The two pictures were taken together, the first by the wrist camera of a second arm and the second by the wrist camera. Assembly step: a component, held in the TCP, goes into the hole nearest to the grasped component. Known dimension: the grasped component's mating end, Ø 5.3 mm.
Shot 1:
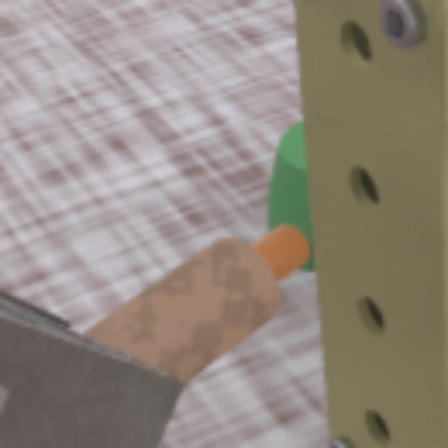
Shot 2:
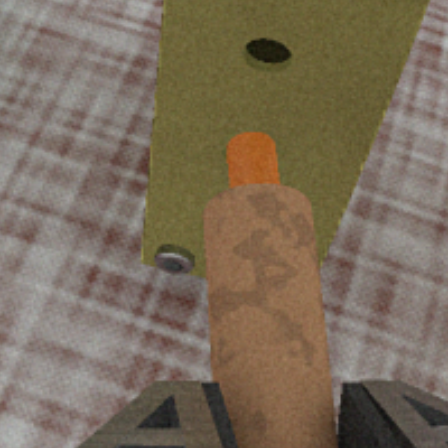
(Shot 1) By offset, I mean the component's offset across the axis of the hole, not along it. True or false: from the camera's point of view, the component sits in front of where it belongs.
False

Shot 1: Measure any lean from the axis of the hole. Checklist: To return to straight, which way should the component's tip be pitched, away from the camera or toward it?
The tip should be pitched 11° toward the camera.

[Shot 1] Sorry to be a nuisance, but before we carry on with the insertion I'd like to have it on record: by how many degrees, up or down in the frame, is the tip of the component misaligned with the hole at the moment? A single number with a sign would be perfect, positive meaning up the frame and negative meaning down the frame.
+8°

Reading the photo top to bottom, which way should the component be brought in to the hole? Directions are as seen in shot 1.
Toward the top

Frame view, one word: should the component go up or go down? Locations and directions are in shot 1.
up

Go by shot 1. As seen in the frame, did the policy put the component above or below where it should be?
Below
